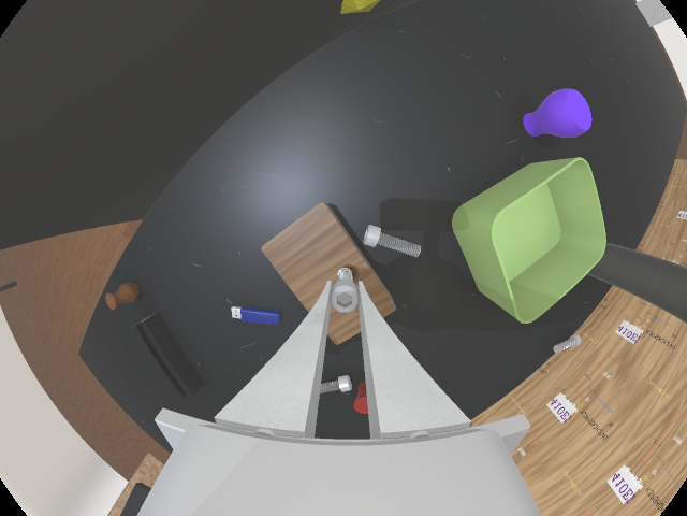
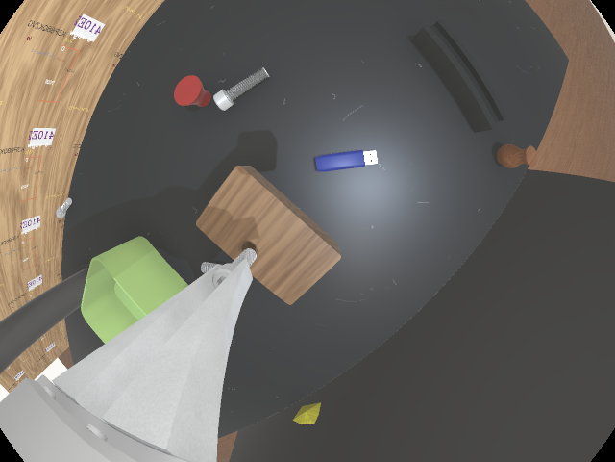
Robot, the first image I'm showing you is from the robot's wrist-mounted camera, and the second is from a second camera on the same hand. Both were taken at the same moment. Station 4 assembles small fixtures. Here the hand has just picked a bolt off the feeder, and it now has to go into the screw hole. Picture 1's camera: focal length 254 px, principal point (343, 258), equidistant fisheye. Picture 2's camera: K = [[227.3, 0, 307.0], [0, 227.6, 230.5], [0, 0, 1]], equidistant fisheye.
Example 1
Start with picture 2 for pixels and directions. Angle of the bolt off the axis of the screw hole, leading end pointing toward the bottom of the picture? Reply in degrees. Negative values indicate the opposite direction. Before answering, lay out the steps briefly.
Leading end at (249, 254)
10 mm back along its center line: (246, 259)
If it were straight, that would be at (246, 259)
The difference has a component of 0.3 px toward the top of the picture
At about 1.2 px/mm, that's 0.3 / 1.2 = 0.2 mm
Its back end leans asin(0.2 / 10) = 1° that way, so its leading end points toward the bottom of the picture
Answer: 1
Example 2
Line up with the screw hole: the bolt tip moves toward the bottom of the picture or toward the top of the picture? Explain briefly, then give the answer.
Leading end at (249, 254), screw hole at (247, 249)
Gap along the axis ≈ 8.2 mm
Pushed straight in, it lands at (252, 251)
Its miss has a component of 1.7 px toward the bottom of the picture
Scale that way ≈ 1.11 px/mm
Offset = 1.7 / 1.11 = 1.5 mm
Answer: up
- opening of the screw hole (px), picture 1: (349, 274)
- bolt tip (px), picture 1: (345, 274)
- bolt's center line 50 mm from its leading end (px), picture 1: (344, 298)
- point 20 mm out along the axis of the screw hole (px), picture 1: (349, 281)
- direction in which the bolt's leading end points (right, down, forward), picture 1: [0.01, -0.24, 0.97]
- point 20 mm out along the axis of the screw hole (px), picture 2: (240, 258)
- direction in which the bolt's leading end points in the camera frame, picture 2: [0.06, -0.24, 0.97]
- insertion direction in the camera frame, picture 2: [0.05, -0.26, 0.96]
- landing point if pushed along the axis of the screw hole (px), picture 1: (345, 271)
